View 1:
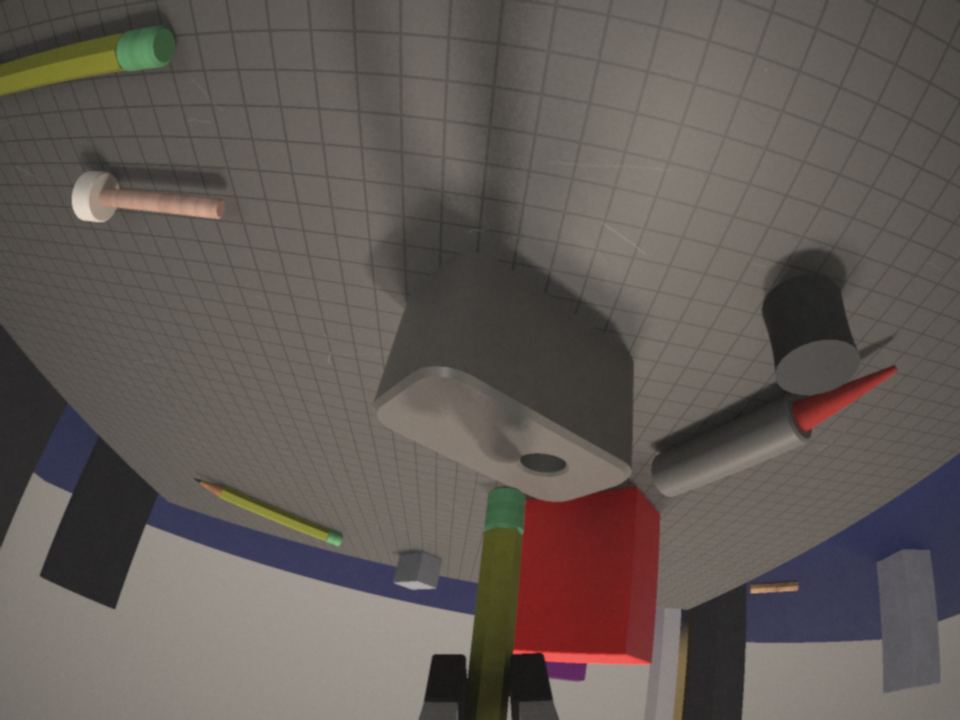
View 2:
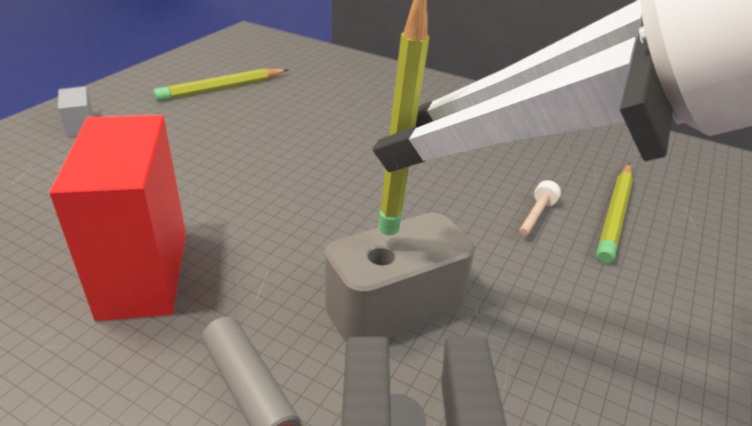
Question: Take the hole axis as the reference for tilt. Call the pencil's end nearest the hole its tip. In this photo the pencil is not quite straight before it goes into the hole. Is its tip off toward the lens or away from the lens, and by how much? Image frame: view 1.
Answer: Away from the lens, 3.9°
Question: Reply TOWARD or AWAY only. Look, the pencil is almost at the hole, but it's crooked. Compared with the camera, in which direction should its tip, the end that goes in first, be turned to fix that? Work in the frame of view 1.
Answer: TOWARD
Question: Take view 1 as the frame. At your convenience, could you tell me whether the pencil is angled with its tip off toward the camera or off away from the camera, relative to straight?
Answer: Away
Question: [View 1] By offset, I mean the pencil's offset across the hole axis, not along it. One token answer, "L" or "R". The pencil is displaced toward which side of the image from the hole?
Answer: L
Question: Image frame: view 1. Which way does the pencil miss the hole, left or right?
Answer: left
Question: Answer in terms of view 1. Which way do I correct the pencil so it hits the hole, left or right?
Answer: right
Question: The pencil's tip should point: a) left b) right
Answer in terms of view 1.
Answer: b
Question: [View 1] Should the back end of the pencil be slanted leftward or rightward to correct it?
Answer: It should be slanted leftward.
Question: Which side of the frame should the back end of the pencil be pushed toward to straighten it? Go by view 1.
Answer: Left
